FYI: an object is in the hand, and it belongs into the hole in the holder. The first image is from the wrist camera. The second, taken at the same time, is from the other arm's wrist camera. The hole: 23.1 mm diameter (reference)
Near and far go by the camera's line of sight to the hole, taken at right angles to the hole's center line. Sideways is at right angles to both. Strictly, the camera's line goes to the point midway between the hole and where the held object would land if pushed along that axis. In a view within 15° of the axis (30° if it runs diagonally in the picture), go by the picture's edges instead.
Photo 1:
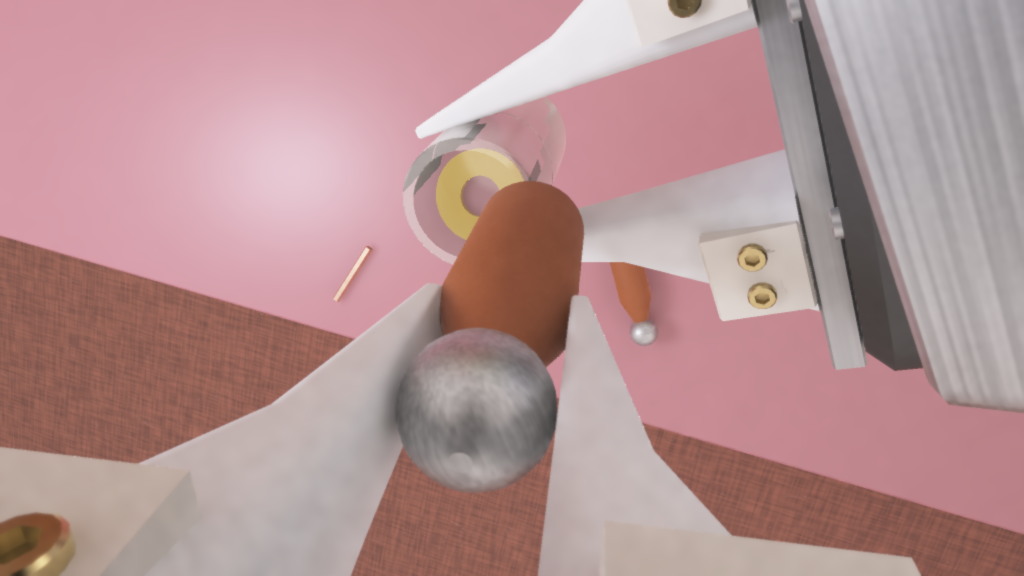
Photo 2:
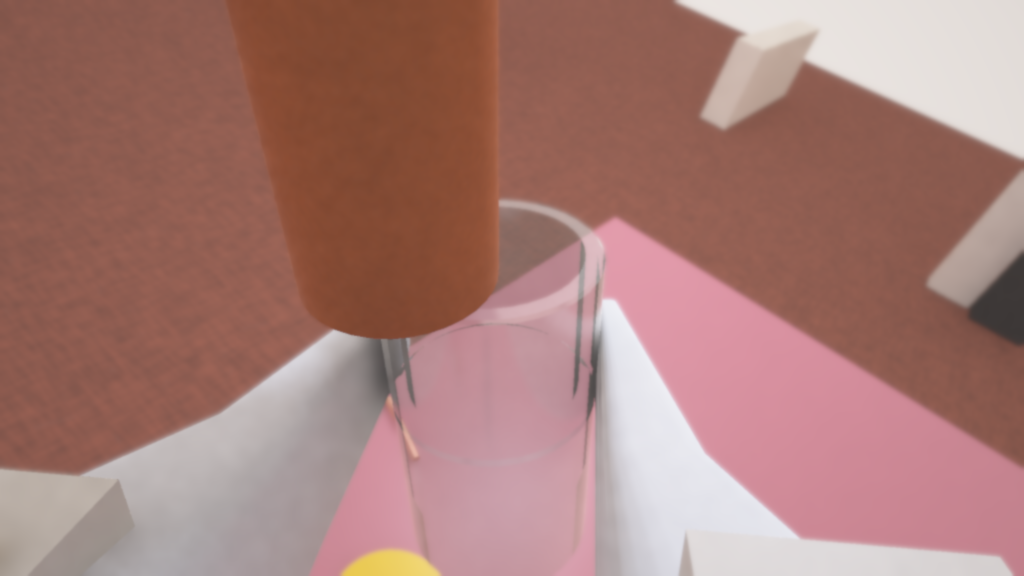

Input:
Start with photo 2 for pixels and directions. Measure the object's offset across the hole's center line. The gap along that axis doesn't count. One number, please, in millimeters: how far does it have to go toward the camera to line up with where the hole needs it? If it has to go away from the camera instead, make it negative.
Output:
-9 mm
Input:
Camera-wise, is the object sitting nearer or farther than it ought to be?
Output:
nearer
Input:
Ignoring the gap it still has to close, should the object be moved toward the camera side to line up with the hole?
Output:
No
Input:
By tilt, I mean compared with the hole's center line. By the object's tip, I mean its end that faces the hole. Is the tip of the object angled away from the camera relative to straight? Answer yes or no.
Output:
yes
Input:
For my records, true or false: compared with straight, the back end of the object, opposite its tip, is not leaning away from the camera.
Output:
True
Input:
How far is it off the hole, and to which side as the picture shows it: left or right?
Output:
10 mm to the left
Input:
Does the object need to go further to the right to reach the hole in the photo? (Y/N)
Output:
Y
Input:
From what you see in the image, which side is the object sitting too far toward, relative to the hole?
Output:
The left
